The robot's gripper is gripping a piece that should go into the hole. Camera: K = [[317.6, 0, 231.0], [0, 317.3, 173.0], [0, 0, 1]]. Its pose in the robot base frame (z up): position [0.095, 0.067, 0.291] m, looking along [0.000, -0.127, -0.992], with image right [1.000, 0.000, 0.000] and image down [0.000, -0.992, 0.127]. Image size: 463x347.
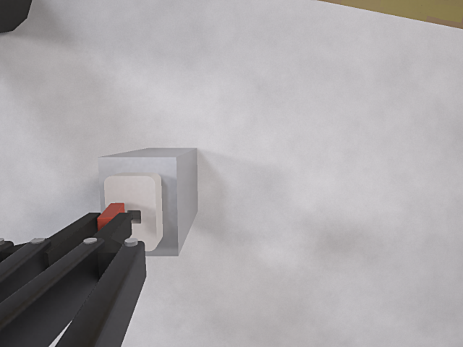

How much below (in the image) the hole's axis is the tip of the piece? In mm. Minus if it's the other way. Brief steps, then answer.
Leading end at (117, 209), hole at (133, 217)
Gap along the axis ≈ 3.8 mm
Pushed straight in, it lands at (119, 207)
Its miss has a component of 9.5 px up in the image
Scale that way ≈ 1.65 px/mm
Offset = 9.5 / 1.65 = 5.8 mm
So: -5.8
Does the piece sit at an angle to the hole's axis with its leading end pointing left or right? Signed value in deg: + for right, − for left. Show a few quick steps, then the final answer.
Leading end at (117, 209)
20 mm back along its center line: (110, 218)
If it were straight, that would be at (103, 218)
The difference has a component of 6.7 px right
At about 1.94 px/mm, that's 6.7 / 1.94 = 3.5 mm
Its back end leans asin(3.5 / 20) = 10° that way, so its leading end points left
So: -10
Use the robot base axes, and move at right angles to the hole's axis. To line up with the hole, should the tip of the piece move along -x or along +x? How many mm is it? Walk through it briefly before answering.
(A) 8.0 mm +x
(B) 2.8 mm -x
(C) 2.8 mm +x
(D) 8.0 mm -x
Move right ≈ 8.0 mm, along [1.00, 0.00, 0.00]
Move down in the image ≈ 5.7 mm, along [0.00, -1.00, 0.00]
x: 8.0 × 1.0 + 5.7 × 0.0 = 8.0 mm
So: A
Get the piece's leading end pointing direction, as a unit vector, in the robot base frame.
[-0.17, 0.01, -0.98]
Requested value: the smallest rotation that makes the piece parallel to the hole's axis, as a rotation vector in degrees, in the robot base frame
[0, -10, 0]
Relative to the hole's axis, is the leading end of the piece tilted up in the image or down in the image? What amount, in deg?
0°
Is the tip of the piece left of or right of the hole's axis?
left
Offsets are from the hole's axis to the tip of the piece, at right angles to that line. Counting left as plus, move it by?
-8.0 mm
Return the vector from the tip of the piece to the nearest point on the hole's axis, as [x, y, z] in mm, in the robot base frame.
[8.0, -5.7, 0.0]
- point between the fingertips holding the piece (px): (110, 223)
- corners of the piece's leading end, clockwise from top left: (111, 203), (123, 203), (124, 214), (111, 215)
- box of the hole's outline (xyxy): [126, 210, 141, 224]
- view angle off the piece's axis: 17°
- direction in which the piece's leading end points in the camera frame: [-0.17, -0.13, 0.98]
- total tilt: 10°
